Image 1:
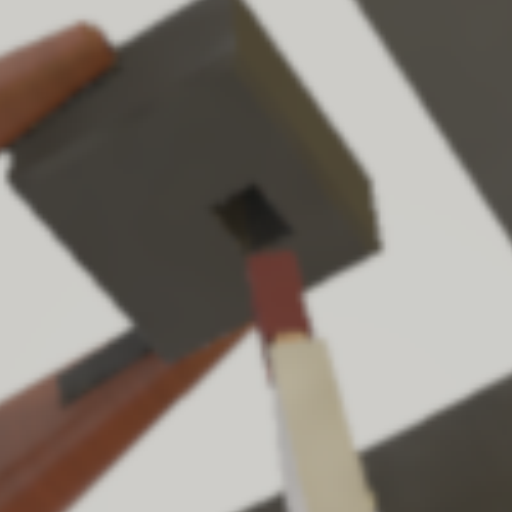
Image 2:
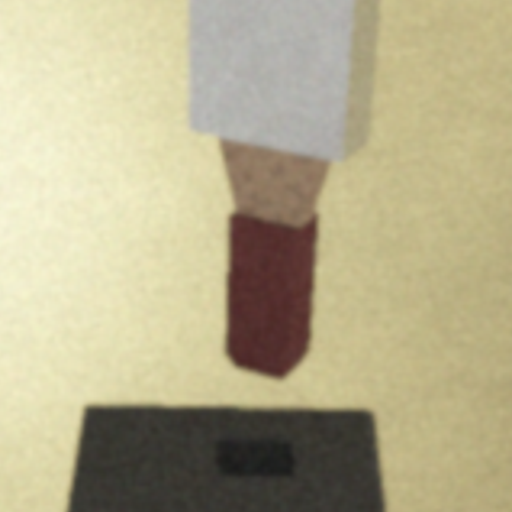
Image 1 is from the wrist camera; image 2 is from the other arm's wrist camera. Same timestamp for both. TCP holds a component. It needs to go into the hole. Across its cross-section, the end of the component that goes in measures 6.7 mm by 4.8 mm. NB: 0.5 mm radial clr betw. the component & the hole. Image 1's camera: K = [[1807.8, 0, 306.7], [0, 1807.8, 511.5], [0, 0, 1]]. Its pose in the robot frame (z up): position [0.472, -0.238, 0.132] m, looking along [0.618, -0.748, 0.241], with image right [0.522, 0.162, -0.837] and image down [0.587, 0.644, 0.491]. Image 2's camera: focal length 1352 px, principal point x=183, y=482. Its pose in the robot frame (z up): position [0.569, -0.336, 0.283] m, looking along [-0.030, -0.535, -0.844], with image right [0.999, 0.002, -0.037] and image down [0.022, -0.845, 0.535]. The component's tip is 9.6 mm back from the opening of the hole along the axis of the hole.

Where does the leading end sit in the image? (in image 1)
x=270, y=273
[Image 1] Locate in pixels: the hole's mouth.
x=251, y=220
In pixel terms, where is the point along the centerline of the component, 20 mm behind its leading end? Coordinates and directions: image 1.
x=298, y=389
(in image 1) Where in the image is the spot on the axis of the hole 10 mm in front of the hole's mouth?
x=256, y=276
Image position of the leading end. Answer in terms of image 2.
x=266, y=366
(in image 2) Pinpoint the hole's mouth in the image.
x=255, y=456
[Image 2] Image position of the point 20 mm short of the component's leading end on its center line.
x=276, y=161
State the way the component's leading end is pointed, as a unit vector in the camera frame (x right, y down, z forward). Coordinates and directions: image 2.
[-0.01, 0.83, 0.55]
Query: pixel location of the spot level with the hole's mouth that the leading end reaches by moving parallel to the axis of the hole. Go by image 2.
x=263, y=448
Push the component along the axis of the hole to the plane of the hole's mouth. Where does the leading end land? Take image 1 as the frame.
x=266, y=220
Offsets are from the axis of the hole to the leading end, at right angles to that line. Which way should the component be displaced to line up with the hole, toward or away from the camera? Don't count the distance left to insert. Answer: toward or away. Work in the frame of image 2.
toward
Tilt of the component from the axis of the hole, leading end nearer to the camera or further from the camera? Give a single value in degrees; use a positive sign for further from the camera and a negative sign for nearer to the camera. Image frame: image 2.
-5
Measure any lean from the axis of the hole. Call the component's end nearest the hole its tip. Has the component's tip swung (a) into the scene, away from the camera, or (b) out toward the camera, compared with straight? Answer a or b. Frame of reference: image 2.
b
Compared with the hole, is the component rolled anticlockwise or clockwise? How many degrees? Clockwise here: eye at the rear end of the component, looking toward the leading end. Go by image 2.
29 deg clockwise
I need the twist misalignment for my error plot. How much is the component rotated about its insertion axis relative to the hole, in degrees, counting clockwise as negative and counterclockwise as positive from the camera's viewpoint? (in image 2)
-29°
